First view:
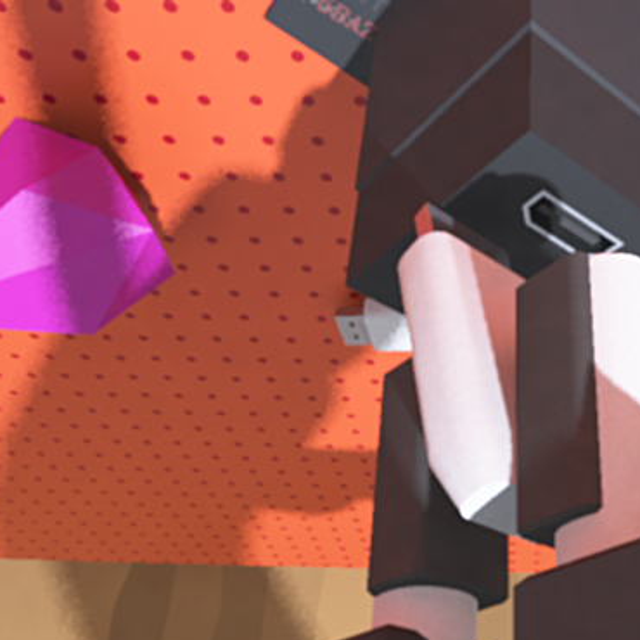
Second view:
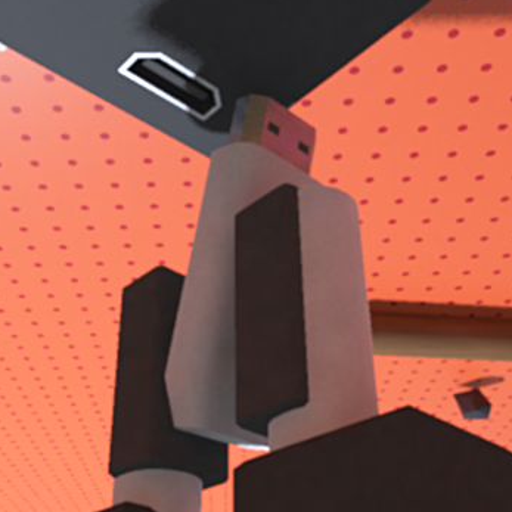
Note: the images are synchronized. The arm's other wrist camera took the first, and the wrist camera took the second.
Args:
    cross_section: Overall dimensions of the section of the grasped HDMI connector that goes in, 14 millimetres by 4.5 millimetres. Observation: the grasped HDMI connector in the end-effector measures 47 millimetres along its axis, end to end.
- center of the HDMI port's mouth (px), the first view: x=568, y=229
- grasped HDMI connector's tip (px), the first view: x=457, y=238
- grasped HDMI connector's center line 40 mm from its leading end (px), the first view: x=510, y=460
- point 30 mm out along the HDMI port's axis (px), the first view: x=571, y=414
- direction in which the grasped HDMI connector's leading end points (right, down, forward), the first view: [-0.16, -0.72, 0.67]
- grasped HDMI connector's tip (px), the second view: x=282, y=116
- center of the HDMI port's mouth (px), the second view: x=176, y=84
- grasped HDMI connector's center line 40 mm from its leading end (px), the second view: x=233, y=383
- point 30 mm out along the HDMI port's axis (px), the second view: x=173, y=258
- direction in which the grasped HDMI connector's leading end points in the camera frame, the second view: [0.19, -0.95, 0.25]
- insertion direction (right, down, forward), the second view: [-0.01, -0.88, 0.47]
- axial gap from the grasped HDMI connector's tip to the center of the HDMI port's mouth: 4 mm
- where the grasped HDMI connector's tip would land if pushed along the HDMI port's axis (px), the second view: x=280, y=94
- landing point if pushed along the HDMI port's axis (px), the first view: x=458, y=215
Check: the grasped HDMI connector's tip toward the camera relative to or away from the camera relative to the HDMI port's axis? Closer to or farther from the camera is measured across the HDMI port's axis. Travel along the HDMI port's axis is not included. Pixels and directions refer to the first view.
toward
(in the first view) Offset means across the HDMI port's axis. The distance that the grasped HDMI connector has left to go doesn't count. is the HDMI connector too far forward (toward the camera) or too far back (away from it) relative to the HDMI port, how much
too far forward, 2 mm
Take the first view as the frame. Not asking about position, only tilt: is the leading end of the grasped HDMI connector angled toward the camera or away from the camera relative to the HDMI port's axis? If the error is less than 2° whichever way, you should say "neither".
away
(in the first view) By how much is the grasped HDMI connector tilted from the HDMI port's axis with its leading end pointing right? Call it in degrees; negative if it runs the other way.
-11
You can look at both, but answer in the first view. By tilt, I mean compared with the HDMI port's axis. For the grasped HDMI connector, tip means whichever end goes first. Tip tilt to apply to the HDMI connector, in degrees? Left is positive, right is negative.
-11°
